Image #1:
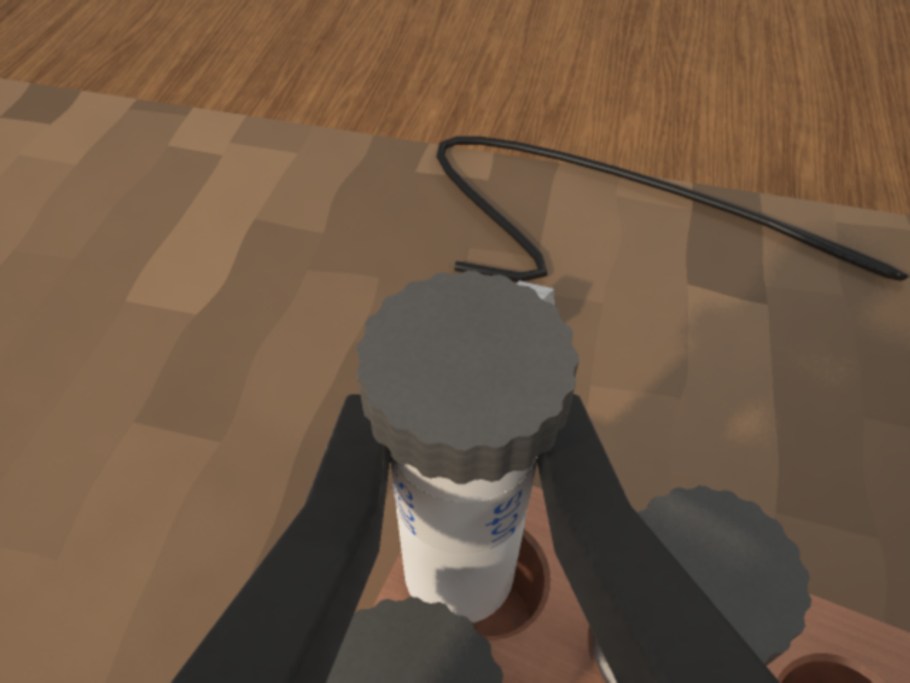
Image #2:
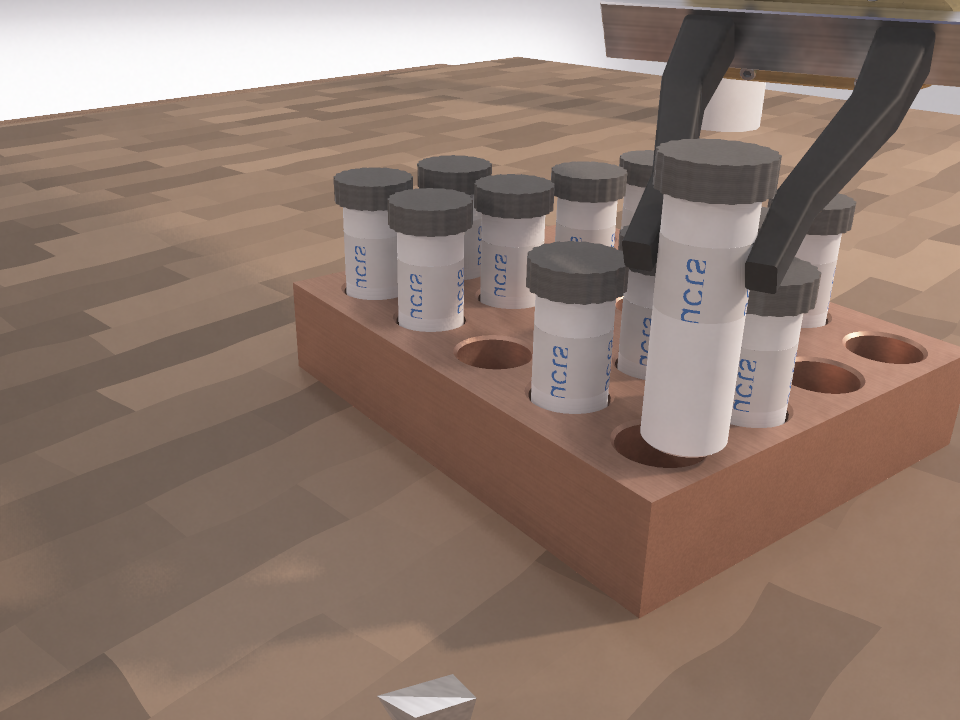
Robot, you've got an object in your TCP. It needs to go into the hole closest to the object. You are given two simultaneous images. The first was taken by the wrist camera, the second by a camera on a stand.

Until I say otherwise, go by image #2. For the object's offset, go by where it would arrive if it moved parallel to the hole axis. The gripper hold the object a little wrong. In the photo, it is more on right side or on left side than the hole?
Right side
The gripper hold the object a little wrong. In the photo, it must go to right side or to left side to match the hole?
Left side
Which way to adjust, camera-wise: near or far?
Far.
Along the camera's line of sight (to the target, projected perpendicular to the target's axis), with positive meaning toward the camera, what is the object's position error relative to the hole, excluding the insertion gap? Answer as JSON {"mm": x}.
{"mm": 2}
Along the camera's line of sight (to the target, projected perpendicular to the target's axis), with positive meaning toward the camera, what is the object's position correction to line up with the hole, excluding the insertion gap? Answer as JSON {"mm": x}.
{"mm": -2}
